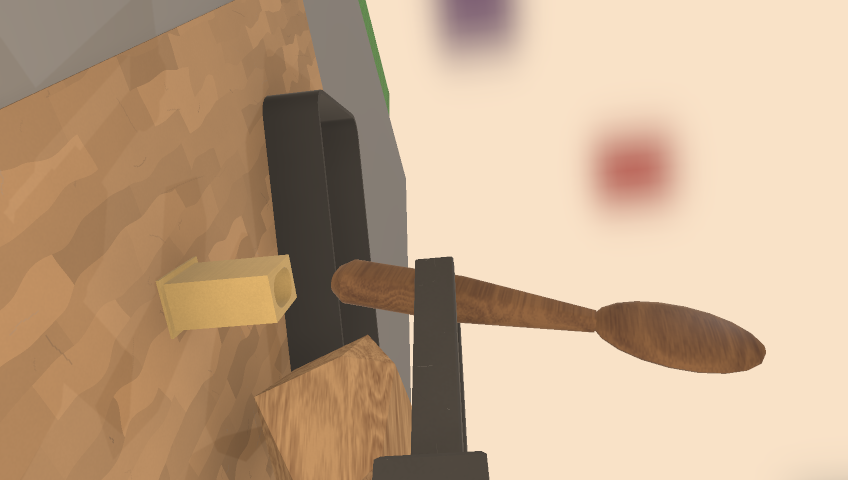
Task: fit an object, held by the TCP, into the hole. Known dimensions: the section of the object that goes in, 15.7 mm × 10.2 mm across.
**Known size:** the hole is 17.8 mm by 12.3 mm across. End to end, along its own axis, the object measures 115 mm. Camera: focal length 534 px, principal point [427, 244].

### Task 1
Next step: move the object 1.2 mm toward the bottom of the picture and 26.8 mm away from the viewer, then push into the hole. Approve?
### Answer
Not yet. Swing the object's back end 13° toward the top of the picture and 7° away from the viewer, pivoting on its leading end. Twist it 11° clockwise, as seen from its back end. Then make that move, and push it straight in.
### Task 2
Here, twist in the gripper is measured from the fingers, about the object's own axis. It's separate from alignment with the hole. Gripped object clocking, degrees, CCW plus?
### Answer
-18°
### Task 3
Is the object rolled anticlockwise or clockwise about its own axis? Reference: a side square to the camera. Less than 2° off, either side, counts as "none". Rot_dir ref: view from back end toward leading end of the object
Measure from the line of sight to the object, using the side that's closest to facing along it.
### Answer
anticlockwise
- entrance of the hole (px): [283, 287]
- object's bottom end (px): [337, 278]
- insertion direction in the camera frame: [-0.99, 0.09, 0.09]
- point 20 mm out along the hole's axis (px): [338, 282]
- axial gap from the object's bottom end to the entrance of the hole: 26.7 mm
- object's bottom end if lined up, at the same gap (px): [357, 280]
